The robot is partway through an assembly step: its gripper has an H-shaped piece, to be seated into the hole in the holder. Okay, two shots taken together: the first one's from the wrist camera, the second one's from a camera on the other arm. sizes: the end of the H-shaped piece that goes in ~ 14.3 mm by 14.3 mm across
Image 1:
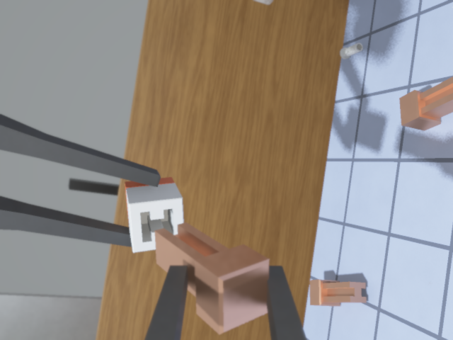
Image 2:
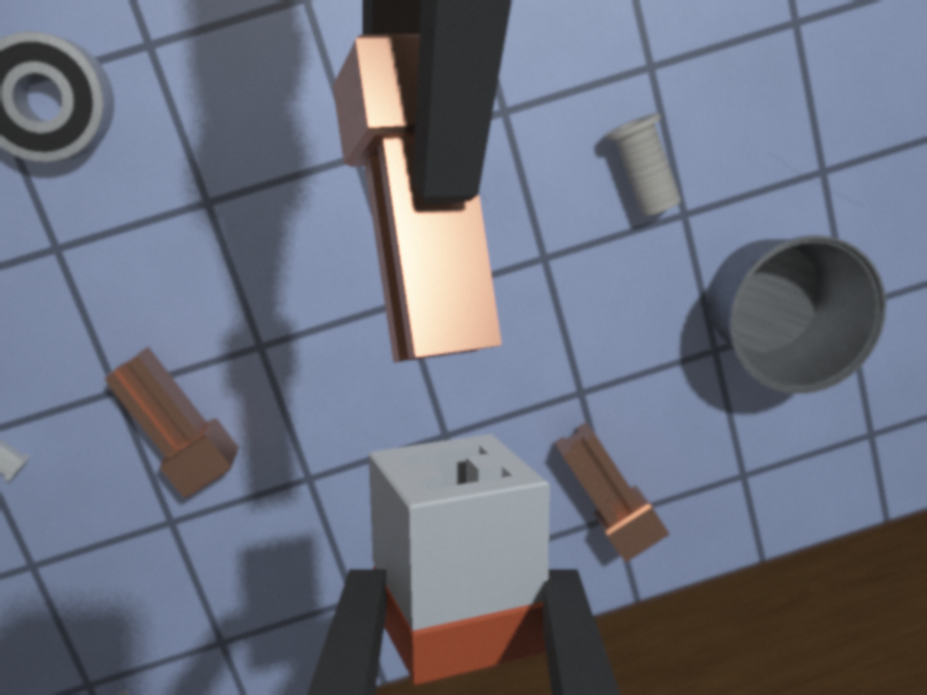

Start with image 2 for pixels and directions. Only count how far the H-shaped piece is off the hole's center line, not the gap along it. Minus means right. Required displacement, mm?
-1 mm
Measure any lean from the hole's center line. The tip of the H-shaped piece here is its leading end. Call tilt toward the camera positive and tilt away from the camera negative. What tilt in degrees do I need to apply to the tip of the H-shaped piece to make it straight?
-18°
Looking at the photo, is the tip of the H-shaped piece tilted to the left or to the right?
To the right.
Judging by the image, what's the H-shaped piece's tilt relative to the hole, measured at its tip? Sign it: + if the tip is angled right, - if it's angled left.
8°
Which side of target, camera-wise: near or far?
Far.
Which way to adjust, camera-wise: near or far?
Near.
